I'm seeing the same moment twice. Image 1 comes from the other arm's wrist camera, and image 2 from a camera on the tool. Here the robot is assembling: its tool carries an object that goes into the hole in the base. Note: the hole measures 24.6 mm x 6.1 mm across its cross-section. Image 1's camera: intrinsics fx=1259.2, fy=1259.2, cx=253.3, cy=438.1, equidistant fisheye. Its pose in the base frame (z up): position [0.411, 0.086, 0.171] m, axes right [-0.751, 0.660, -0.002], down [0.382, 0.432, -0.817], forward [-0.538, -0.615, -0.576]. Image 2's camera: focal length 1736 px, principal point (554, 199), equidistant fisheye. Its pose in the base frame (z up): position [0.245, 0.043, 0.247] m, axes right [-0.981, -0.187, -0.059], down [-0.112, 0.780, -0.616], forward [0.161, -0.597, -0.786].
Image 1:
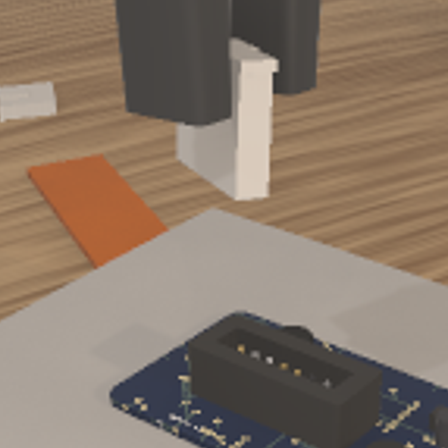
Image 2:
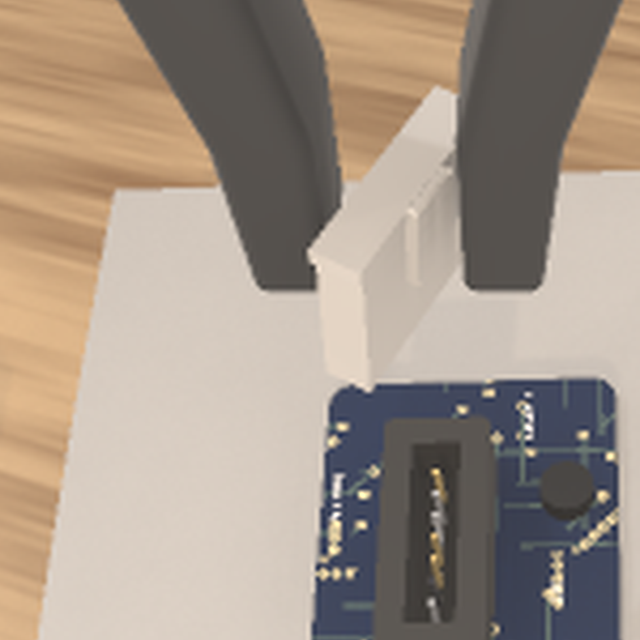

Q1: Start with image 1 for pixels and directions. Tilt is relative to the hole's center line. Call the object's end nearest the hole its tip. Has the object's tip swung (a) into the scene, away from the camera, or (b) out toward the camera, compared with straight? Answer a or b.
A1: b

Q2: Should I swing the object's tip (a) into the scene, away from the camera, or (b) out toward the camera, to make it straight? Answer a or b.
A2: a

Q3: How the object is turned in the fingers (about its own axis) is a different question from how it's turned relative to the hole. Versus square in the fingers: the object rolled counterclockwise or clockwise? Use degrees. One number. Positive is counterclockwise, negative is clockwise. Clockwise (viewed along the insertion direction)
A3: -27

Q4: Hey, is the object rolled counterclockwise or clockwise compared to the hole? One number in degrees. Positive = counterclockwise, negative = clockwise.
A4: -27

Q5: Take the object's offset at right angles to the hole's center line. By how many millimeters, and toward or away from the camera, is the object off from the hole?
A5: 7.7 mm away from the camera.

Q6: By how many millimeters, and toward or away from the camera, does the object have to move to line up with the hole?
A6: 7.7 mm toward the camera.

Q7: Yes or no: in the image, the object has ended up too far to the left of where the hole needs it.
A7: Yes

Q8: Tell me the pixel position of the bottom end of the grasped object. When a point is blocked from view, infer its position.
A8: (220, 178)

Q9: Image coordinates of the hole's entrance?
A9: (283, 356)

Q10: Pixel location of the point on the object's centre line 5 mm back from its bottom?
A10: (221, 148)

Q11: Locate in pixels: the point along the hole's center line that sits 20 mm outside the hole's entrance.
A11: (284, 250)

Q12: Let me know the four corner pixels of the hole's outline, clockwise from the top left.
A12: (215, 341), (237, 327), (354, 373), (333, 389)

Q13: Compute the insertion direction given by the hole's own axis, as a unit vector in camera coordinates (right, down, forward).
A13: [0.00, 0.82, 0.58]

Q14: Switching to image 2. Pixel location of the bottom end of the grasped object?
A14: (403, 306)

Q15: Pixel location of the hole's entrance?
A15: (432, 530)

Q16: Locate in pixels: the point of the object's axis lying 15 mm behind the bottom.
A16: (400, 220)

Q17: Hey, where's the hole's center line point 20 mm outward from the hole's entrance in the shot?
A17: (411, 448)

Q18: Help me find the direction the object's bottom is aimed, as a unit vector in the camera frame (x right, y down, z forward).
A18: [-0.05, 0.64, 0.76]

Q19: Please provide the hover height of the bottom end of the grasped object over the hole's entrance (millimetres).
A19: 29.3

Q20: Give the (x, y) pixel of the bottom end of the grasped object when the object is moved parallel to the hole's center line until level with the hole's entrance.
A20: (434, 438)

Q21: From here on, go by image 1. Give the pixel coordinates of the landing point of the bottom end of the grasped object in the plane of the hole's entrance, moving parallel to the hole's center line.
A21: (222, 333)
